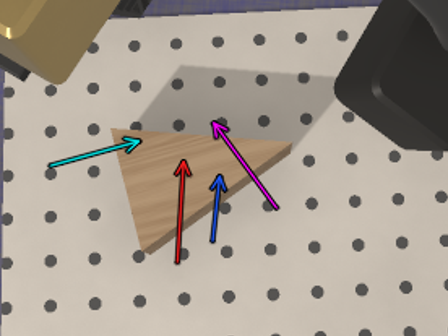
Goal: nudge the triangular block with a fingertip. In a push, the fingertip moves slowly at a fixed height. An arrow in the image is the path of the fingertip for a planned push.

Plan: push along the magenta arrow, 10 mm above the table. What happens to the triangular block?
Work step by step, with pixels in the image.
The push goes from (276, 208) to (214, 123).
In the image, it goes mostly up.
The center of mass is at (184, 178).
The push's line passes right of the center of mass.
Pushing up, right of the center of mass, turns it counterclockwise.
Answer: It slides, and turns counterclockwise by about 50° (seen from above).
